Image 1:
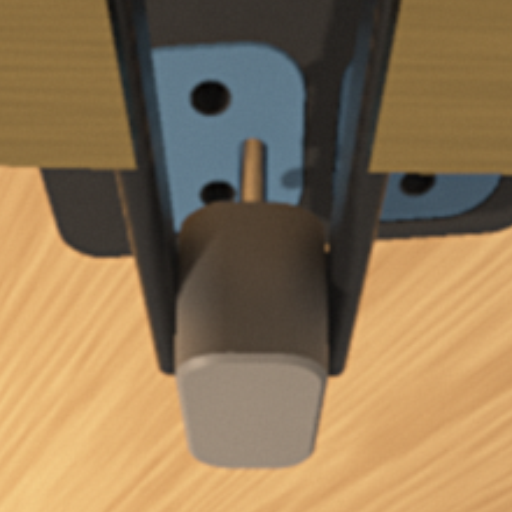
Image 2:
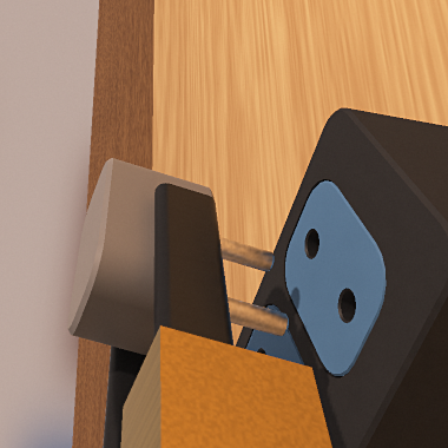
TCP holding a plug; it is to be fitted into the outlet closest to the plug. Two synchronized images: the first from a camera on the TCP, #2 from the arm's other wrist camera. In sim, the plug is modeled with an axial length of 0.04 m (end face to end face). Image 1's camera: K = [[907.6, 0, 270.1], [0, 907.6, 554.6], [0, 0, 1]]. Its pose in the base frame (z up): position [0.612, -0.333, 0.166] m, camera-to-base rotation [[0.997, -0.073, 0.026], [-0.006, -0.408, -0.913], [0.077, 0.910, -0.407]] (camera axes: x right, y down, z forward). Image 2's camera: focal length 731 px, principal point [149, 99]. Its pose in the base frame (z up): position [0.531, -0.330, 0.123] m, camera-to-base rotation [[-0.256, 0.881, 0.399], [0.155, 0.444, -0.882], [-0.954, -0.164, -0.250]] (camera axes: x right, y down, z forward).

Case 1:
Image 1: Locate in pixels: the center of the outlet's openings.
[214, 149]

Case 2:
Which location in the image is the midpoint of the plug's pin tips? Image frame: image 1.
[252, 187]

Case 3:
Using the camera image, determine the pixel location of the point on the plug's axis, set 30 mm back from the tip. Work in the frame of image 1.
[251, 362]

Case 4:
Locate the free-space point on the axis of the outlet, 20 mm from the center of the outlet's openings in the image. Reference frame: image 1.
[221, 245]

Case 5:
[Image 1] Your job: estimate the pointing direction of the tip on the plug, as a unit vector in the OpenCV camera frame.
[0.00, -0.97, 0.25]

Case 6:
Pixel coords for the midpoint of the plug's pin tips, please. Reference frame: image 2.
[277, 292]

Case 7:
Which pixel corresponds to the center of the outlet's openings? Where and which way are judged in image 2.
[328, 272]

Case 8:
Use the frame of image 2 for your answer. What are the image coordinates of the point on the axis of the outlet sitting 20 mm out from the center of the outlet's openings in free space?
[236, 262]

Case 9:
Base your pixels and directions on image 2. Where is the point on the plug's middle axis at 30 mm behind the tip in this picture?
[136, 251]

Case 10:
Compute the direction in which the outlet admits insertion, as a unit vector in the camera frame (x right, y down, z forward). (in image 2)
[0.95, 0.16, 0.25]

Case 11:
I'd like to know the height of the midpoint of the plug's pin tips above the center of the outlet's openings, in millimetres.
9.6 mm

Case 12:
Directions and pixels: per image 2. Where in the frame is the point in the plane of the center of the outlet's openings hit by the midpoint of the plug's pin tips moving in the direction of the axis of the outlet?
[320, 296]

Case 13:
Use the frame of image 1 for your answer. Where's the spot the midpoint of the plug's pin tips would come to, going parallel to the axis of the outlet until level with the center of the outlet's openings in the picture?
[248, 143]

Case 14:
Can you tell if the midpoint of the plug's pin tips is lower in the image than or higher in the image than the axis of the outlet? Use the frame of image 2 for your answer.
Lower

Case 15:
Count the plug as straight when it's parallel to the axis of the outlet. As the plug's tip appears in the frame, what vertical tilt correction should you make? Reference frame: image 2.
Tip tilted up

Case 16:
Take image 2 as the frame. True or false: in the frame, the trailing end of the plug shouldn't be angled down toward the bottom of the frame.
False

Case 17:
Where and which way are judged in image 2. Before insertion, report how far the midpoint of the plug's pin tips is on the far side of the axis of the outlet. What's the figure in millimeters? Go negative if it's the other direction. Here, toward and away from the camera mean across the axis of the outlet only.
2.7

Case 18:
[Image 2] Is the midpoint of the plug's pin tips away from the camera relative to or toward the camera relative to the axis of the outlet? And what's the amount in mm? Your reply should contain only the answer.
Away, 2.7 mm

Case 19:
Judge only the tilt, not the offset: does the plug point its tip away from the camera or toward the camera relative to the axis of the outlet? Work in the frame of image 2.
Toward

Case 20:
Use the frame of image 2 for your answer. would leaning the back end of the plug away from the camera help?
no

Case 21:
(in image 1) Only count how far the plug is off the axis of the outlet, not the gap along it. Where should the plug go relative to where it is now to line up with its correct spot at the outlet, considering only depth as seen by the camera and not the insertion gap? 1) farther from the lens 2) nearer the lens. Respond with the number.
1
